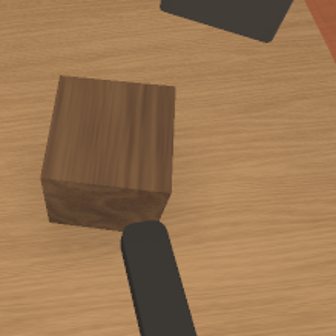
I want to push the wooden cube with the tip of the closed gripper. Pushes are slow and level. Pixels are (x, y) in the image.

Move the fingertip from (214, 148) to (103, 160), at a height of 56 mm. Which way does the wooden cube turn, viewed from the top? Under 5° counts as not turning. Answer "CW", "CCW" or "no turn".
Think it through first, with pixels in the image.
In the image, it goes mostly left.
The center of mass is at (108, 158). Projected to the push's height, it's at (110, 138).
The push's line passes below the center of mass.
Pushing left, below the center of mass, turns it clockwise.
Answer: CW
